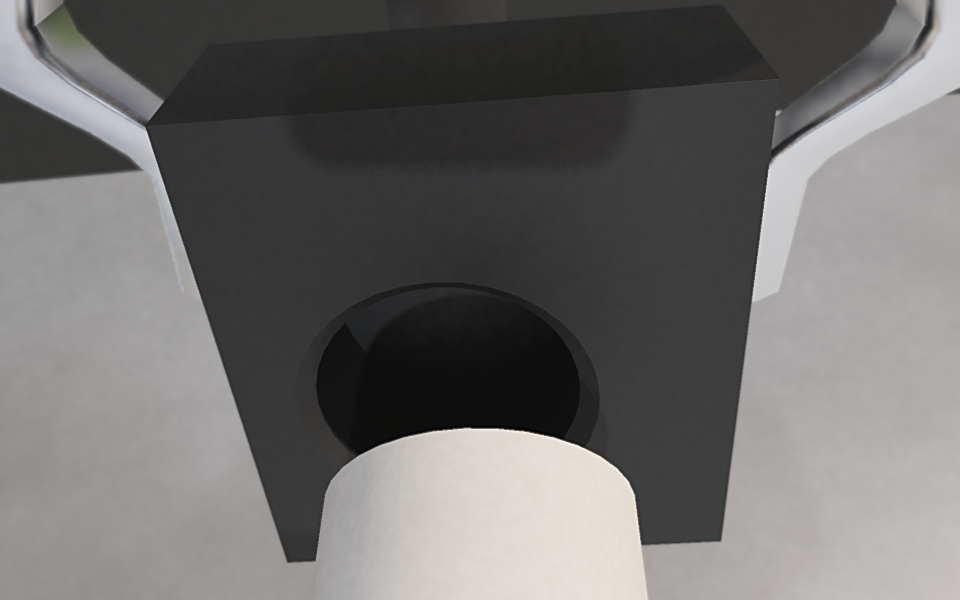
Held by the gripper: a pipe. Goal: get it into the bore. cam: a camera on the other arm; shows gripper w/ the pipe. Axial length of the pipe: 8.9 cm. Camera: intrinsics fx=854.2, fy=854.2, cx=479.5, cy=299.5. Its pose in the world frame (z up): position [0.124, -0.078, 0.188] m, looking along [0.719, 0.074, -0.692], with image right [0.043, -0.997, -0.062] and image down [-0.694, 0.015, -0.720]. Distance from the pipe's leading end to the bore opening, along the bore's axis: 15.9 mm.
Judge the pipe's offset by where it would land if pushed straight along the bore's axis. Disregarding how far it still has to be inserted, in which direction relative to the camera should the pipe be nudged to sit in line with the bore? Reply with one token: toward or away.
away
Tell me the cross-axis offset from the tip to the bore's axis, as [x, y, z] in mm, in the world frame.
[-0.2, 3.7, -0.4]
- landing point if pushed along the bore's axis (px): [480, 403]
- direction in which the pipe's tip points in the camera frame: [0.01, -0.75, 0.67]
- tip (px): [479, 514]
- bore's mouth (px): [447, 407]
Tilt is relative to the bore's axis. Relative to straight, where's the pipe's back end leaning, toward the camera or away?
It's leaning away from the camera.
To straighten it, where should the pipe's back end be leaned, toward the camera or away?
It should be leaned toward the camera.
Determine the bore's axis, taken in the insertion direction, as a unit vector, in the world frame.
[0.99, 0.05, -0.15]
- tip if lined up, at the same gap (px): [442, 518]
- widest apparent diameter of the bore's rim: 267 px
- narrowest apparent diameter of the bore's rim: 200 px
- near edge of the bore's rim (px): [449, 298]
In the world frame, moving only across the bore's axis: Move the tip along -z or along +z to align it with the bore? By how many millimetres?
0.4 mm -z
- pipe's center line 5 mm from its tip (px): [479, 562]
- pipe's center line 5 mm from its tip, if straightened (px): [479, 556]
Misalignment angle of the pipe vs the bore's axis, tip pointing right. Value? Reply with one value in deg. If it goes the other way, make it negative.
0
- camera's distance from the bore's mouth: 9.8 cm
